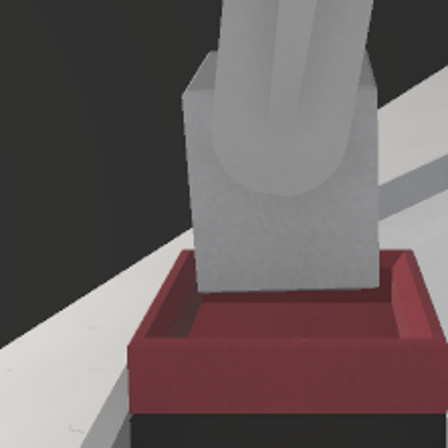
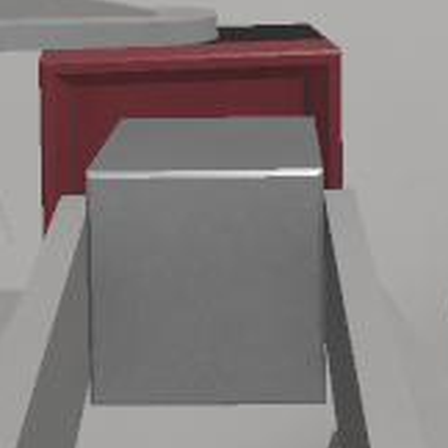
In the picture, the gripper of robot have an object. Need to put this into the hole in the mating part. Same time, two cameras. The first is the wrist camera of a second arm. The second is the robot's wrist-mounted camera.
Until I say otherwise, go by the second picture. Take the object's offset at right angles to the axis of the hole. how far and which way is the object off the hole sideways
2.5 mm right
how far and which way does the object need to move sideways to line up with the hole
2.5 mm left
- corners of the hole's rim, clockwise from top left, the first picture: [200, 255], [392, 255], [413, 331], [164, 331]
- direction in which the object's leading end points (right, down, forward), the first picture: [0.03, 0.95, 0.30]
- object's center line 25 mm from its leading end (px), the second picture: [206, 284]
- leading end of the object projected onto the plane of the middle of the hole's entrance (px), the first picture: [291, 282]
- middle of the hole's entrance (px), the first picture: [293, 288]
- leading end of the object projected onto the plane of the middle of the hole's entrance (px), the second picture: [215, 200]
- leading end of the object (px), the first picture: [291, 253]
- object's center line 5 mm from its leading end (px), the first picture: [290, 219]
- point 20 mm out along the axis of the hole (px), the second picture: [210, 261]
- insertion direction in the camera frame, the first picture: [0.00, 0.99, 0.15]
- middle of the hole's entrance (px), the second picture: [195, 204]
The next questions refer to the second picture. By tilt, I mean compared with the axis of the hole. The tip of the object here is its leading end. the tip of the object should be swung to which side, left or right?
left
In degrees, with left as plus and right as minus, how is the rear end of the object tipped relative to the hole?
+8°
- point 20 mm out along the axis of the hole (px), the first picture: [292, 144]
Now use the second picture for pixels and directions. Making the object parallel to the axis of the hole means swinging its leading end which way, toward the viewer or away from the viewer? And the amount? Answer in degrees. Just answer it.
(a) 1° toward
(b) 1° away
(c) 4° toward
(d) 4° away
c
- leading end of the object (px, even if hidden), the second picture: [219, 211]
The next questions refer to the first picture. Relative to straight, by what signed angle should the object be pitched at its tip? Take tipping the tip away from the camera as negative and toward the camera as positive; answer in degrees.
+9°
